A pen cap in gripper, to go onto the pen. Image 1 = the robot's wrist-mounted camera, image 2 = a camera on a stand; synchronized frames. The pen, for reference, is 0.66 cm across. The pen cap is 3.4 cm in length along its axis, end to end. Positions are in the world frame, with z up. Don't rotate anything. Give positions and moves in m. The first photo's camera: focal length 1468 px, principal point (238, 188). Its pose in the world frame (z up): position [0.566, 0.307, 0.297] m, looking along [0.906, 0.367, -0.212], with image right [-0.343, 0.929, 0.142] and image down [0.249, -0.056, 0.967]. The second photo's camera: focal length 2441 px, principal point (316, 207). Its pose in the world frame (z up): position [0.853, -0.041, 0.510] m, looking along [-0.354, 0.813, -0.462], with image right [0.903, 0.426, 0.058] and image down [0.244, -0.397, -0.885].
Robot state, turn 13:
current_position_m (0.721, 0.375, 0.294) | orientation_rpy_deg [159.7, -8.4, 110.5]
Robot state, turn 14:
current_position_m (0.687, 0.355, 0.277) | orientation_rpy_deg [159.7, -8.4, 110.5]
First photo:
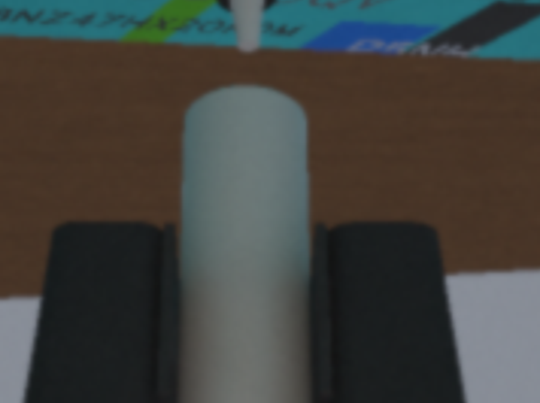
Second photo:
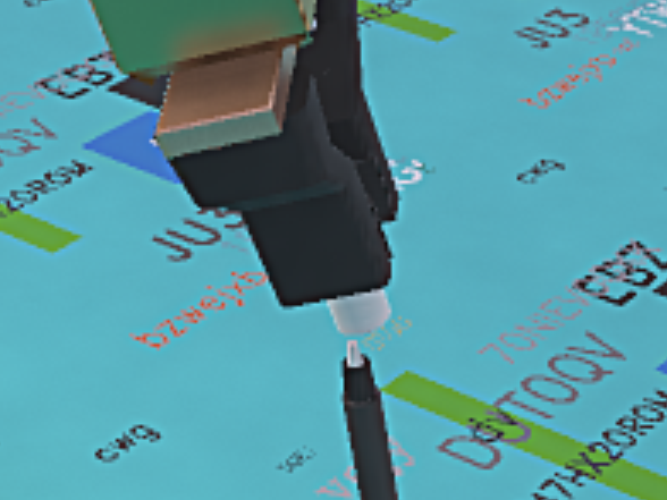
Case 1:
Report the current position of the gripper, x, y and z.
(0.687, 0.355, 0.277)
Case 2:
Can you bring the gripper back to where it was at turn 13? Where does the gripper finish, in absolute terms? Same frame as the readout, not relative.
(0.721, 0.375, 0.294)
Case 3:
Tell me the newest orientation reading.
[159.7, -8.4, 110.5]
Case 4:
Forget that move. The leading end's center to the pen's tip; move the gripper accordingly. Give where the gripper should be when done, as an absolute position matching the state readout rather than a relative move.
(0.685, 0.355, 0.270)
